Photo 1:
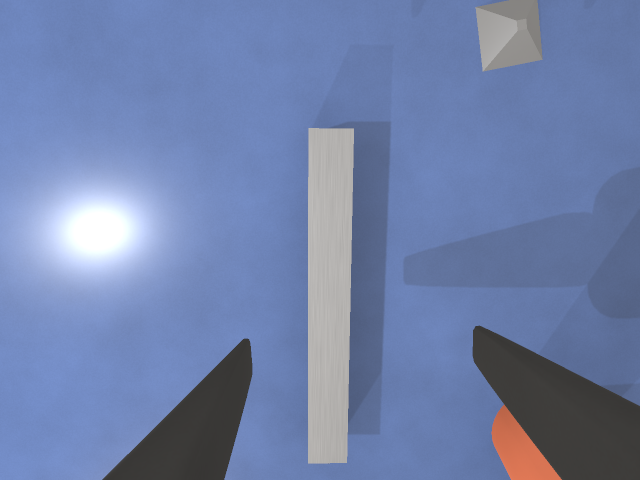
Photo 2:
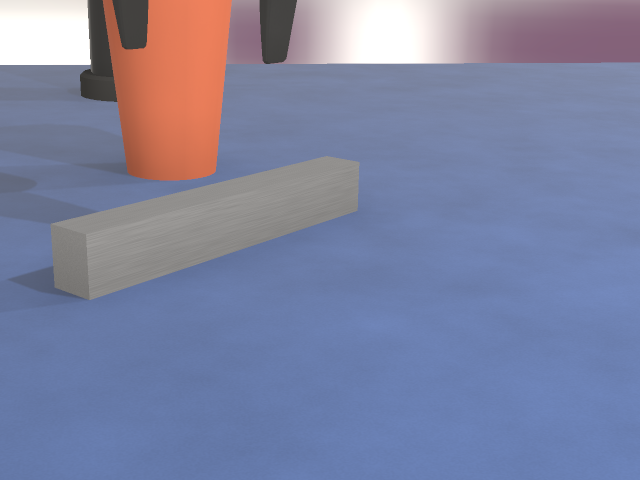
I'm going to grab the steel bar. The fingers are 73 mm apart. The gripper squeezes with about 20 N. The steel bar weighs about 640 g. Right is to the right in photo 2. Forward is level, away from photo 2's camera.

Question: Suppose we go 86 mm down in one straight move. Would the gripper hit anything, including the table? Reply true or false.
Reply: true
